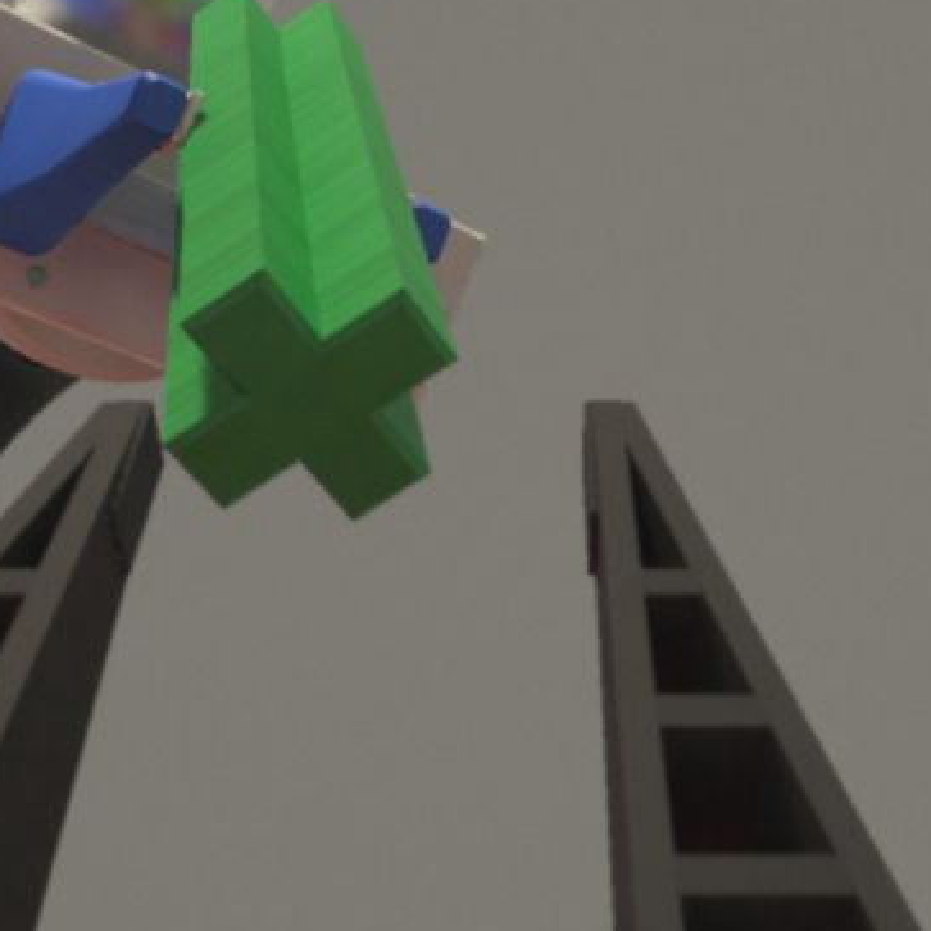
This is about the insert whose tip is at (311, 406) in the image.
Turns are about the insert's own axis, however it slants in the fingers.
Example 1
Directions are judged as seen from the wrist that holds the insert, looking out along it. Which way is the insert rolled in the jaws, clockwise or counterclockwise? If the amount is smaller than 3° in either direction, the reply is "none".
counterclockwise
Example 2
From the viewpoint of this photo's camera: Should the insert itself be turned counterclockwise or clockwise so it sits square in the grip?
counterclockwise
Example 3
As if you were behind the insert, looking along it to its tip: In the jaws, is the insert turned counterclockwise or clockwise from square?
counterclockwise
